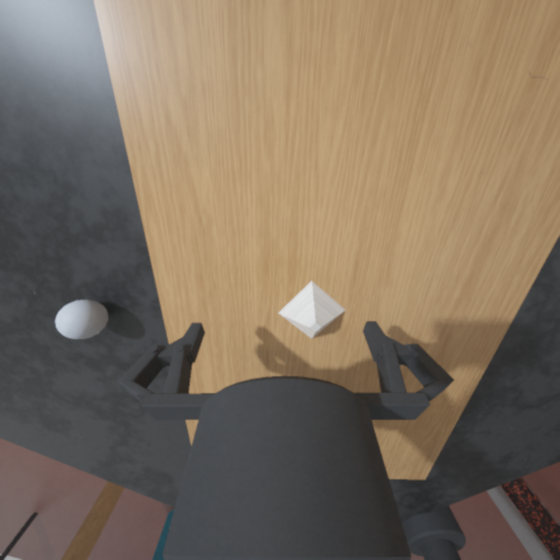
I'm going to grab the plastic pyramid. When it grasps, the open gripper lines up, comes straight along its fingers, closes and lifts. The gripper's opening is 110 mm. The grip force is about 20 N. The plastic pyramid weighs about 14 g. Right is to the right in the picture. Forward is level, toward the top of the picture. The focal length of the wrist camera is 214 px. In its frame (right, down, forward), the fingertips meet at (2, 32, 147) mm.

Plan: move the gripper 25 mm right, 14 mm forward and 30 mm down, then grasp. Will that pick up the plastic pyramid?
No
